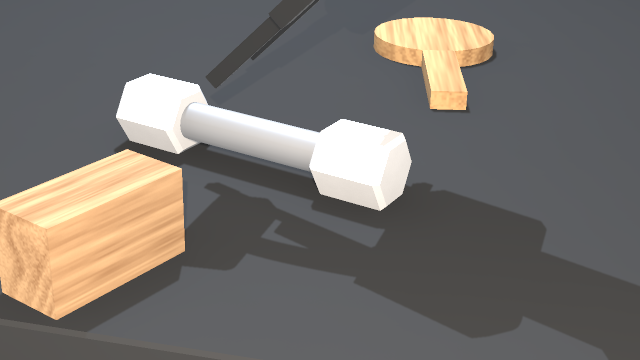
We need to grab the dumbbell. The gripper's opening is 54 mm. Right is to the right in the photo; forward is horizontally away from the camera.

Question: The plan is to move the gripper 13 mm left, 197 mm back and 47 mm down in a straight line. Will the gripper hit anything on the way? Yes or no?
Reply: Yes
